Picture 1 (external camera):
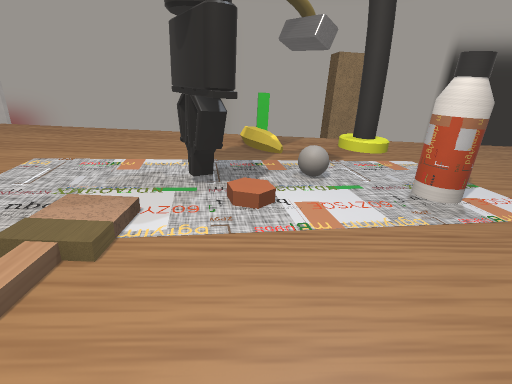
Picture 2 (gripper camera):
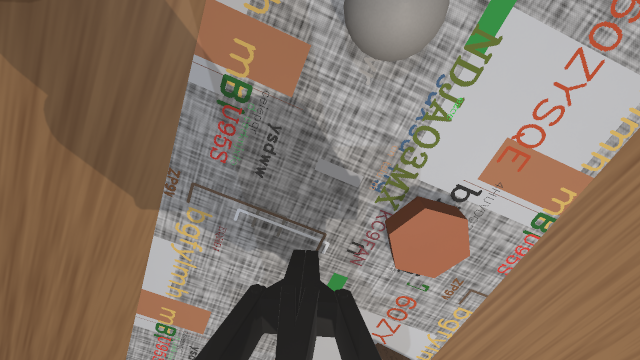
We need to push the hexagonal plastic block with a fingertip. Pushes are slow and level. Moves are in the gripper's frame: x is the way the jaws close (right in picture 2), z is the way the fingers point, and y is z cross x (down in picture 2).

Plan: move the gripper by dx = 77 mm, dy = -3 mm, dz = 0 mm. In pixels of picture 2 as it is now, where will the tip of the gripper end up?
(437, 268)

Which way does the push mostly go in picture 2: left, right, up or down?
right

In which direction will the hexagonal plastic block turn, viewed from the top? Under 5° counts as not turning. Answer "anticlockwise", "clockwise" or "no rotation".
anticlockwise

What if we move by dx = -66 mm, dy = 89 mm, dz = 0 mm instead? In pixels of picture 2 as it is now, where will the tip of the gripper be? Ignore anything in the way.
(212, 359)

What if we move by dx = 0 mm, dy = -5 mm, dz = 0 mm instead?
(305, 259)

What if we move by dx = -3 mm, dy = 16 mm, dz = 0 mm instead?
(300, 285)
